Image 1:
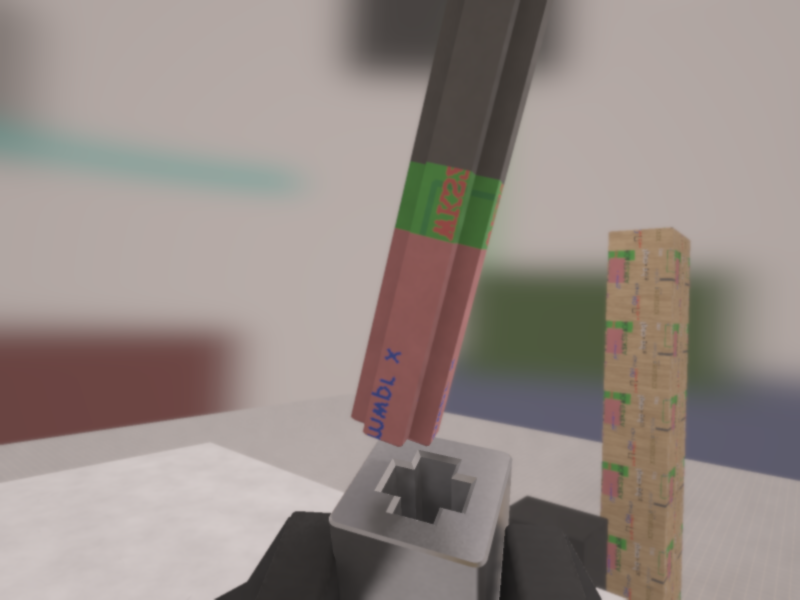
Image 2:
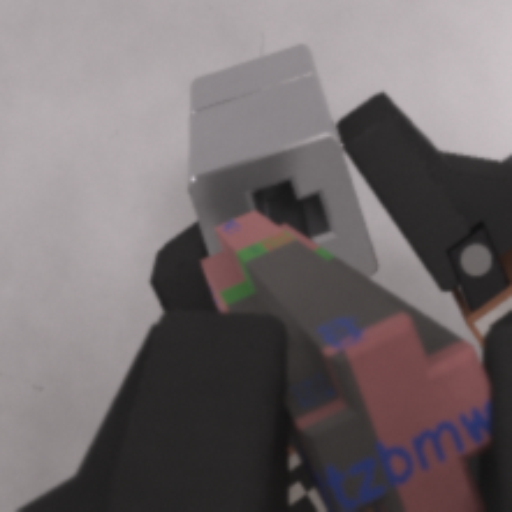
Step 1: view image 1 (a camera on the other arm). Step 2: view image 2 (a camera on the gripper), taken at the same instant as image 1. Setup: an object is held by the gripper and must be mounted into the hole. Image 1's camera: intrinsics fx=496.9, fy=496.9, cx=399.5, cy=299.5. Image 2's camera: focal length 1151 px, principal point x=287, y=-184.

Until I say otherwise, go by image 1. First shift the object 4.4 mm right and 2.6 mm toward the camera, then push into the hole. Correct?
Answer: Not yet. Swing the object's tail end 16° left and 13° toward the camera, pivoting on its tip. Roll it 2° clockwise, as seen from its tail end. Then make that move, and guide it straight in.
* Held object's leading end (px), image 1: x=394, y=427
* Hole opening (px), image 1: x=426, y=484
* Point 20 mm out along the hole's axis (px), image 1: x=423, y=368
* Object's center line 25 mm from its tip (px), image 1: x=435, y=262
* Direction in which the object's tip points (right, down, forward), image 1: [-0.23, 0.96, 0.17]
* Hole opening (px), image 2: x=284, y=228
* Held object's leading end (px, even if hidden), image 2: x=250, y=263
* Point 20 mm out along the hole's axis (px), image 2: x=295, y=301
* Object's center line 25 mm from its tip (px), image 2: x=275, y=290
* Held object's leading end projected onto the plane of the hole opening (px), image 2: x=248, y=233
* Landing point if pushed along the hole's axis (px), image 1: x=397, y=472
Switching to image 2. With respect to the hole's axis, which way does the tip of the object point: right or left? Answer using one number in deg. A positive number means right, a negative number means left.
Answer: -7
